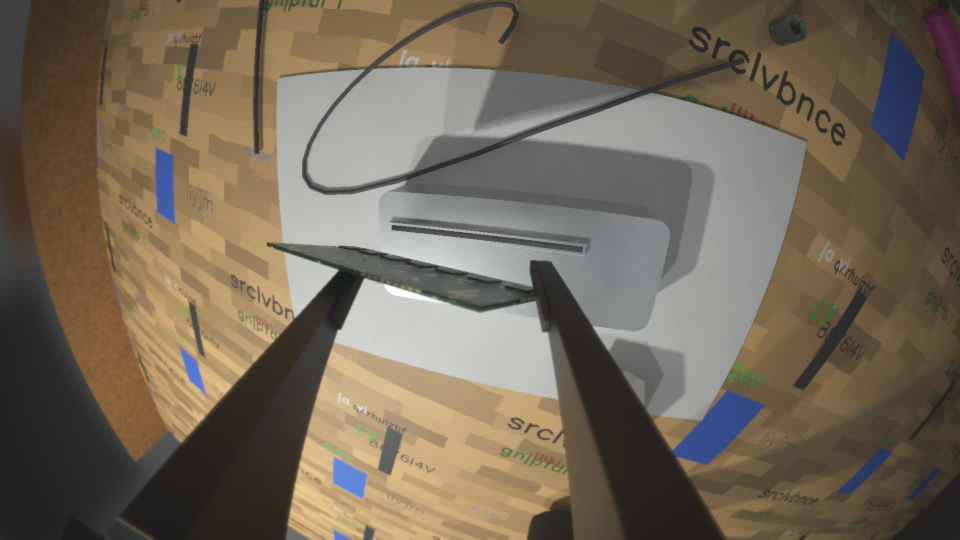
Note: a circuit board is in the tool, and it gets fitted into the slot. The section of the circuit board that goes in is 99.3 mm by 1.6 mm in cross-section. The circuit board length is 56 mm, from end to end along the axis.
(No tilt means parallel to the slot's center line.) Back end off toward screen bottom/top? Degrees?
Toward screen top, 20°
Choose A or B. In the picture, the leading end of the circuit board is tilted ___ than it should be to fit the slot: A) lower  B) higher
A
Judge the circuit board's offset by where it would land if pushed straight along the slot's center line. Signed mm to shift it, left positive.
-7 mm
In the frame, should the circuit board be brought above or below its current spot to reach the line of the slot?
Above
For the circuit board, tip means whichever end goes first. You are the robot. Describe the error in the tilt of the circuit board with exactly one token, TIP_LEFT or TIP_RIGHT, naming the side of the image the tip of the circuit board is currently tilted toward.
TIP_RIGHT
